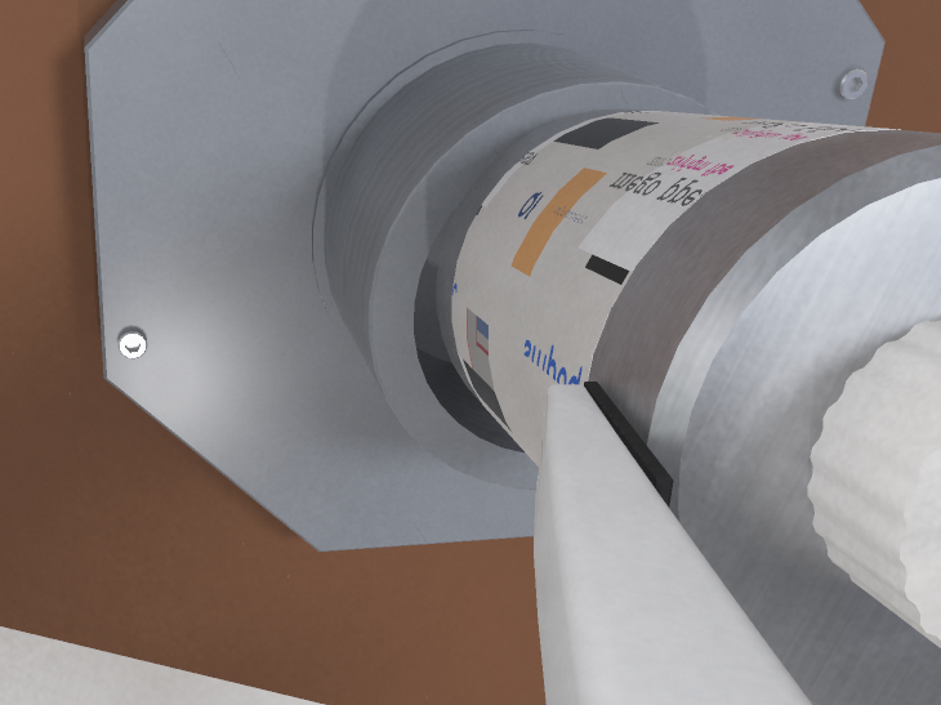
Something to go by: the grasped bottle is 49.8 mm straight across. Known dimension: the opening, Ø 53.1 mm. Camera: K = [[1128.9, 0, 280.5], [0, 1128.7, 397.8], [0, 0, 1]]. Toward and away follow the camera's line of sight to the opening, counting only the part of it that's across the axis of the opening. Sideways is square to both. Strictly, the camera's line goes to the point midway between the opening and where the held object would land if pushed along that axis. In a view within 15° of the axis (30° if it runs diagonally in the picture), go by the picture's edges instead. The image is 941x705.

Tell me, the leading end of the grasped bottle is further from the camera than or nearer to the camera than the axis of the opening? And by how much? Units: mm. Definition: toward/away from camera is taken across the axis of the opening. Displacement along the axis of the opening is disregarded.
3.1 mm nearer
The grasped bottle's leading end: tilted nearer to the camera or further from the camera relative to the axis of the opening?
further
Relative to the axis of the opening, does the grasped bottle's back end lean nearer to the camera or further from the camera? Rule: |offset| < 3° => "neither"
nearer
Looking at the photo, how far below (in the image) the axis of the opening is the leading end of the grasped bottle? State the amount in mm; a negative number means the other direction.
-4.2
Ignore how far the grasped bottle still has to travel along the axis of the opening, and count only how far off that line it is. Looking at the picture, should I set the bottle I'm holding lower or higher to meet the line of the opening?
lower
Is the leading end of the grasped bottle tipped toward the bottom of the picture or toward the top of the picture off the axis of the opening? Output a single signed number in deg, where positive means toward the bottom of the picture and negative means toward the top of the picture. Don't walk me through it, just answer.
5
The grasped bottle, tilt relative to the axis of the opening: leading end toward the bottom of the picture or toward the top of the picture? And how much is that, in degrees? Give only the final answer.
5° down
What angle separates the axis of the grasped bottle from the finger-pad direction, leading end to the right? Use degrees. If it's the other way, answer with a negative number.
-3
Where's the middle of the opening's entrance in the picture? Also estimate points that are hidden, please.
[580, 303]
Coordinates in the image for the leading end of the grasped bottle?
[598, 281]
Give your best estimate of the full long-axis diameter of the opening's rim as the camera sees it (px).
354
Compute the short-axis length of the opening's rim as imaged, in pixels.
295
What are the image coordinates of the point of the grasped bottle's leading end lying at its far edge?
[704, 371]
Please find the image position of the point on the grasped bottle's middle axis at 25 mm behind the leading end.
[666, 315]
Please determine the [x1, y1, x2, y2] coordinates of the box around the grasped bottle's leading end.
[446, 123, 746, 427]
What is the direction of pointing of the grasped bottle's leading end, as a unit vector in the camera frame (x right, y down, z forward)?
[-0.08, -0.27, 0.96]
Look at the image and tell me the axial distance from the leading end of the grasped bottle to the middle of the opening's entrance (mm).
4.3
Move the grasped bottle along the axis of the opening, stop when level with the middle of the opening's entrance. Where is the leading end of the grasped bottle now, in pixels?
[586, 271]
